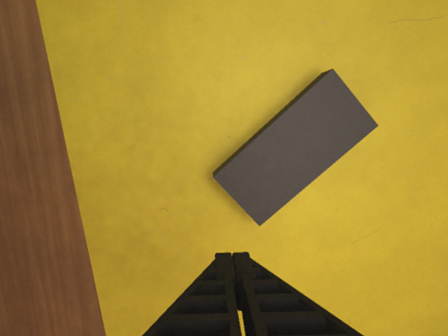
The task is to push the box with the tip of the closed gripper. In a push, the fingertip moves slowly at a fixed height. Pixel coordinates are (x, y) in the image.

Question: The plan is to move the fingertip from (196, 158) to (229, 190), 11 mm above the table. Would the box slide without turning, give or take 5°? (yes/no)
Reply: no
